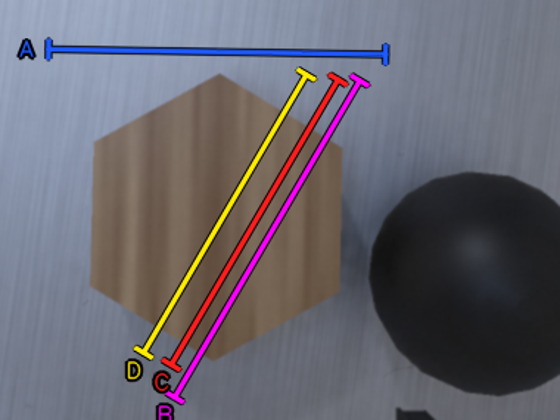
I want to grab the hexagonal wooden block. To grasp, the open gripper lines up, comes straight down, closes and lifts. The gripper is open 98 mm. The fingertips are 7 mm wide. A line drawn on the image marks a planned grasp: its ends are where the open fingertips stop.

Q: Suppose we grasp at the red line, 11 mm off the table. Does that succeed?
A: Yes.
